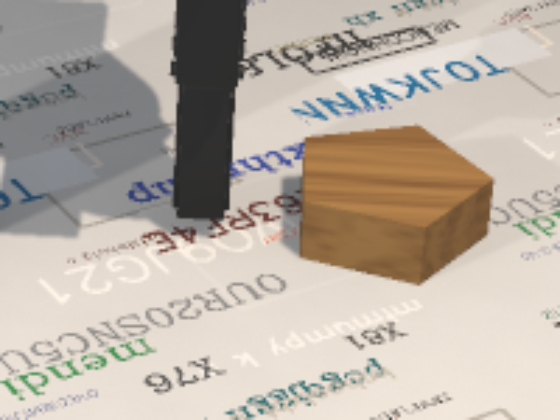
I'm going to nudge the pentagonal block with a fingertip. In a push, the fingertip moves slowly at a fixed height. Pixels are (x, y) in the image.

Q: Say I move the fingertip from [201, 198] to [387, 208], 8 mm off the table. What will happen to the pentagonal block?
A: It slides along with almost no turn.

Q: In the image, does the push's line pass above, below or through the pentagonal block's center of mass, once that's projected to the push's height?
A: Through it

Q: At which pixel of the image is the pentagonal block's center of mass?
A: [386, 201]

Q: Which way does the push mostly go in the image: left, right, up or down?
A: right
